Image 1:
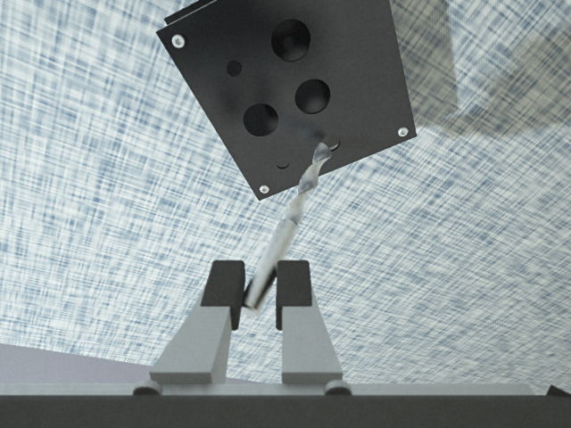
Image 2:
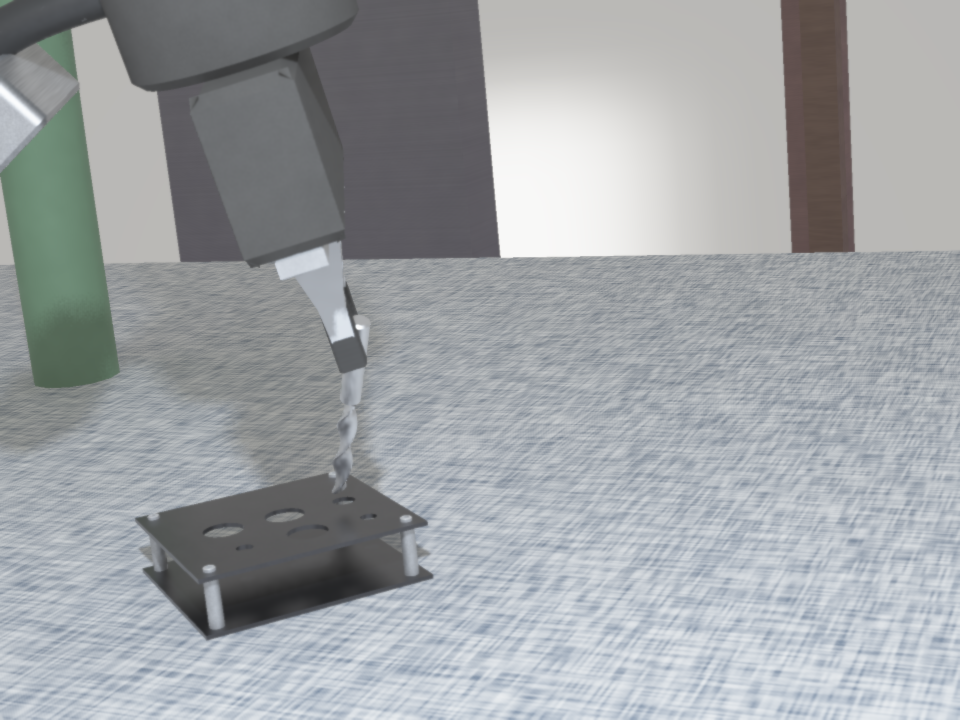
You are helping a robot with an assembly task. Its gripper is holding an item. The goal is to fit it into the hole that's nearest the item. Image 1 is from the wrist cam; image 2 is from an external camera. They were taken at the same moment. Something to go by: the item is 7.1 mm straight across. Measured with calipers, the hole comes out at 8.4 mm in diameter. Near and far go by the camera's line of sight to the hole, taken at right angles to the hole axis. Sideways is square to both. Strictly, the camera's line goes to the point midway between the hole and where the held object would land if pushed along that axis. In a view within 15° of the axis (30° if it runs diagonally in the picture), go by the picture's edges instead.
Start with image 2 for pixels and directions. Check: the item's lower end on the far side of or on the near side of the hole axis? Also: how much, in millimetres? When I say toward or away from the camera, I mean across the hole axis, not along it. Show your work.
Image 2: leading end at (339, 488), hole at (343, 500)
Image 1: leading end at (325, 148), hole at (330, 143)
Let g be the gap along the axis, d the offset away from image 2's camera, and s the offset to the right in image 2
s ≈ -1.1 mm
In image 2 it looks 4.5 mm out along the axis: 0.95 g + 0.31 d = 4.5
In image 1 it looks -2.8 mm across the axis (right is positive): 0.93 d - 0.37 s = -2.8
Solving: g = 5.9 mm, d = -3.4 mm
Answer: Near side, 3.4 mm

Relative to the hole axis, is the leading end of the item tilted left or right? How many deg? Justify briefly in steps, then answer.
Leading end at (339, 488)
50 mm back along its center line: (352, 383)
If it were straight, that would be at (323, 352)
The difference has a component of 24.8 px right
At about 2.94 px/mm, that's 24.8 / 2.94 = 8.4 mm
Its tail end leans asin(8.4 / 50) = 10° that way, so its leading end points left
Answer: Left, 10 deg

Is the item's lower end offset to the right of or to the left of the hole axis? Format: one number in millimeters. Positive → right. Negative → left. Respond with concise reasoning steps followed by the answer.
Leading end at (339, 488), hole at (343, 500)
Gap along the axis ≈ 5.8 mm
Pushed straight in, it lands at (341, 504)
Its miss has a component of 3.1 px left
Scale that way ≈ 2.81 px/mm
Offset = 3.1 / 2.81 = 1.1 mm
Answer: -1.1

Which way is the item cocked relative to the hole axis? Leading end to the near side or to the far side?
Far side
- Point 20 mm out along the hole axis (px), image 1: (341, 168)
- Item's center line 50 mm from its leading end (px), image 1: (281, 241)
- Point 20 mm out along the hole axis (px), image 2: (337, 447)
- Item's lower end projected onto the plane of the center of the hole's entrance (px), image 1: (322, 141)

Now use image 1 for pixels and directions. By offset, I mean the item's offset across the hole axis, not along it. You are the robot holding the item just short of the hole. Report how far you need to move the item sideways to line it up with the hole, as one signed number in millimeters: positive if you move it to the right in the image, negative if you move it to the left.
+2.9 mm

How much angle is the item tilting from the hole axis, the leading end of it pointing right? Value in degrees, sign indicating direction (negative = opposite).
30

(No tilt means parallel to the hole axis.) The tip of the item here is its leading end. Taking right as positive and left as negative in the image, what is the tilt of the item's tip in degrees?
30°
